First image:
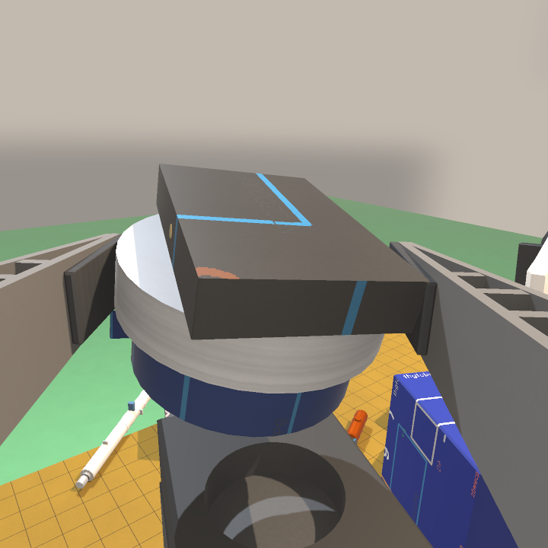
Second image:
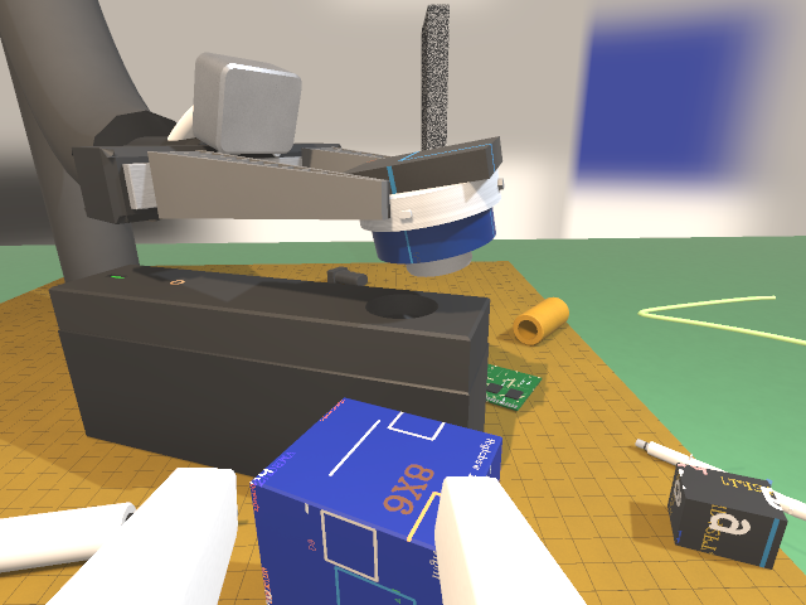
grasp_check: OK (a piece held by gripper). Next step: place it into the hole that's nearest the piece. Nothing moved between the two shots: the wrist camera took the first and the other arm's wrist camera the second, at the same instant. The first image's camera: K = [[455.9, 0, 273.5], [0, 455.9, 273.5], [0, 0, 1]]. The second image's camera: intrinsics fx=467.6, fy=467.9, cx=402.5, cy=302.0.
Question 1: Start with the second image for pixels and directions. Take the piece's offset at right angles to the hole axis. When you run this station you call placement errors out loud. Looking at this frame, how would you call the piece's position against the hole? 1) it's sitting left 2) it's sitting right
2
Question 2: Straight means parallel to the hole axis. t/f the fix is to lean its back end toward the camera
false
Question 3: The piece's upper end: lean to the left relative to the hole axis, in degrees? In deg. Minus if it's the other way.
11
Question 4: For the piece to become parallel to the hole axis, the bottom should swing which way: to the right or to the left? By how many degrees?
11° left
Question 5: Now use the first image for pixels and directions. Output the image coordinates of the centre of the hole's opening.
(275, 489)
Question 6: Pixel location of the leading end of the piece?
(236, 387)
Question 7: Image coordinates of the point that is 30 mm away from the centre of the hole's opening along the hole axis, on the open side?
(278, 375)
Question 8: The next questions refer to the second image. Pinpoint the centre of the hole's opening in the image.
(401, 305)
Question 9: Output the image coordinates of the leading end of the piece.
(439, 265)
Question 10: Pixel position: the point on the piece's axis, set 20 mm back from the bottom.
(431, 219)
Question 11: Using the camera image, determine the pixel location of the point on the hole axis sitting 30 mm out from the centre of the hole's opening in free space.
(401, 238)
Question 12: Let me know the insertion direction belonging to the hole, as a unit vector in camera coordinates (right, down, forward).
[0.01, 0.94, 0.33]
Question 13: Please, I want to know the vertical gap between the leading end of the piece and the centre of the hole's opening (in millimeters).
18.3
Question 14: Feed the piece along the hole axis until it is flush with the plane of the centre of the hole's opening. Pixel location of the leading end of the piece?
(439, 305)
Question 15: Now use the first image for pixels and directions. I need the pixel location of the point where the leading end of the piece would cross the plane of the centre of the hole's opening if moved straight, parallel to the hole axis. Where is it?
(236, 449)
